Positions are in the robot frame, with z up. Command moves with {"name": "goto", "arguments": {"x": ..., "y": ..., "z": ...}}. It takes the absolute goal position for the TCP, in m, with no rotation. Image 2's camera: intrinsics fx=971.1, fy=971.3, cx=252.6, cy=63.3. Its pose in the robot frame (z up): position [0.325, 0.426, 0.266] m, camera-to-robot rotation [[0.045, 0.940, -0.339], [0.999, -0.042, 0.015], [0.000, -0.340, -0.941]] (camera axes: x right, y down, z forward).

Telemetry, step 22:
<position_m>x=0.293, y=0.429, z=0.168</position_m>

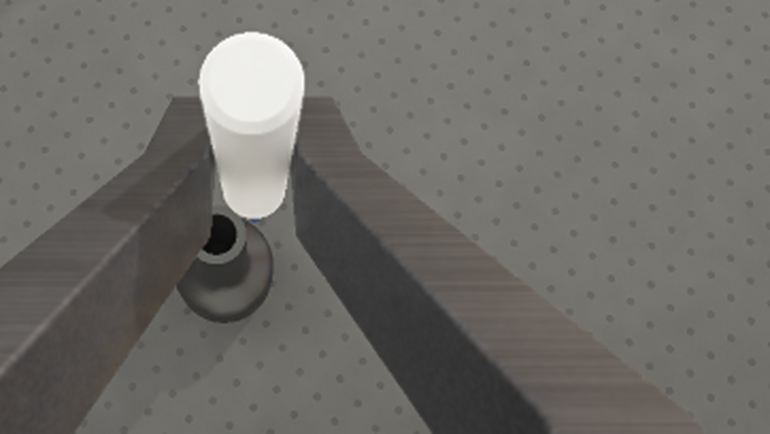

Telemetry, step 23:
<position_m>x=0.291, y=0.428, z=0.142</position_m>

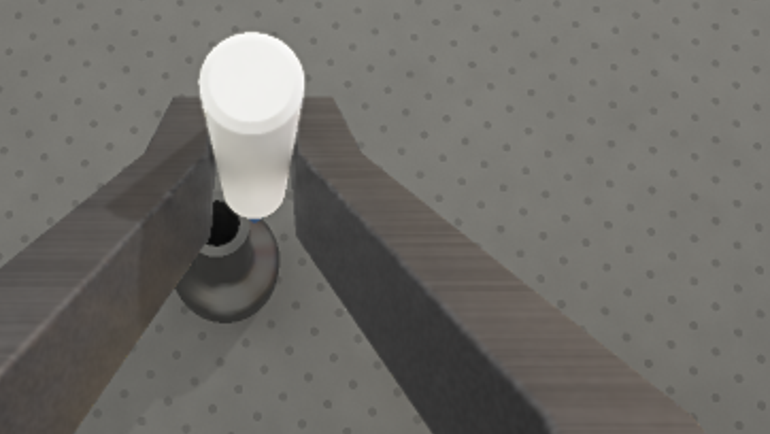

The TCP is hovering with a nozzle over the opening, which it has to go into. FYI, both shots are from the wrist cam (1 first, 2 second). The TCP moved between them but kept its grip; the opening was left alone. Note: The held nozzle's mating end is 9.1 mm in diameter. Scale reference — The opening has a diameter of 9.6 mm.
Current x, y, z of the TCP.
x=0.291, y=0.428, z=0.142
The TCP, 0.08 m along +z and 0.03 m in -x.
{"name": "goto", "arguments": {"x": 0.261, "y": 0.428, "z": 0.222}}
